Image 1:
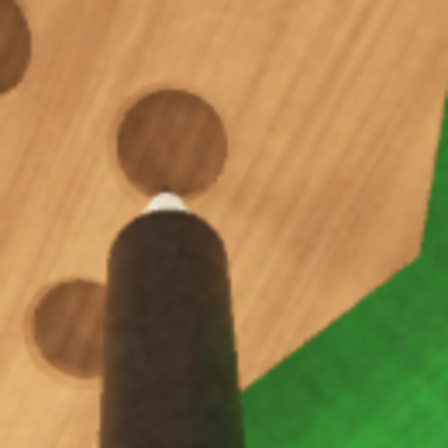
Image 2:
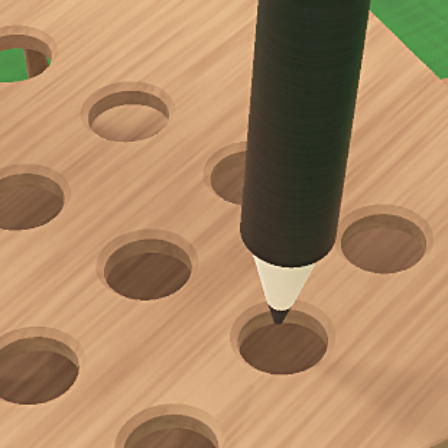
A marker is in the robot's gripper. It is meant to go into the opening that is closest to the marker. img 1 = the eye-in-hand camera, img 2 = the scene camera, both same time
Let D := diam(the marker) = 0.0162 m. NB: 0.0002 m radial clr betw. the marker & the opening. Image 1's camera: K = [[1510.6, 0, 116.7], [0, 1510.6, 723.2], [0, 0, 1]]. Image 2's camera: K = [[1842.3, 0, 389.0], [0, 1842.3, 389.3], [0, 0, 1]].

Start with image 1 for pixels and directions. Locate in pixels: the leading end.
[165, 192]
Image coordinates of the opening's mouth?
[171, 150]
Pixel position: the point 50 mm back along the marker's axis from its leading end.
[169, 357]
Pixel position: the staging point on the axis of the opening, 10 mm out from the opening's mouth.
[163, 169]
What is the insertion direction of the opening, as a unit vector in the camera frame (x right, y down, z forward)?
[0.13, -0.58, 0.80]
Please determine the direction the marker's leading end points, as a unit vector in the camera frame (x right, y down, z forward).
[0.01, -0.66, 0.75]
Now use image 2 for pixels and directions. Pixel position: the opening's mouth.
[282, 336]
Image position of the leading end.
[278, 321]
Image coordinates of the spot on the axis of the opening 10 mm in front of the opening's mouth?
[281, 297]
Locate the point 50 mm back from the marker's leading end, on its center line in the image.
[299, 127]
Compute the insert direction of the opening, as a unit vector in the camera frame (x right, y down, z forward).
[-0.02, 0.67, 0.75]
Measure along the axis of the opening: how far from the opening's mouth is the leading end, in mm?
8 mm
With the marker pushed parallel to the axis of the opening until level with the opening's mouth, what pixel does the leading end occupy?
[279, 351]
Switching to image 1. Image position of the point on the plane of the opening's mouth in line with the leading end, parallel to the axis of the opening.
[171, 176]
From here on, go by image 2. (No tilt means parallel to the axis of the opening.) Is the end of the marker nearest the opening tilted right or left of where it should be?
left
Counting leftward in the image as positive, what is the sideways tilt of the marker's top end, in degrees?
-5.3°
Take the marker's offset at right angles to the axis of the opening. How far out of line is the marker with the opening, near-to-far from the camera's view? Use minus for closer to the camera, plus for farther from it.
-4 mm
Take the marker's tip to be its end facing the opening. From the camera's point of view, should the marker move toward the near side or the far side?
Toward the far side.
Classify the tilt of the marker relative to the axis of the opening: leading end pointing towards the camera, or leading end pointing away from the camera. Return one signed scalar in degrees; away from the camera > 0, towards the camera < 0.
6.8
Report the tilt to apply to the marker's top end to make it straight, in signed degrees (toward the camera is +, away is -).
-6.8°
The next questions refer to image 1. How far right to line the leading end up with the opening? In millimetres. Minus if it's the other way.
-1
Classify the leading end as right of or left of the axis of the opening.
right
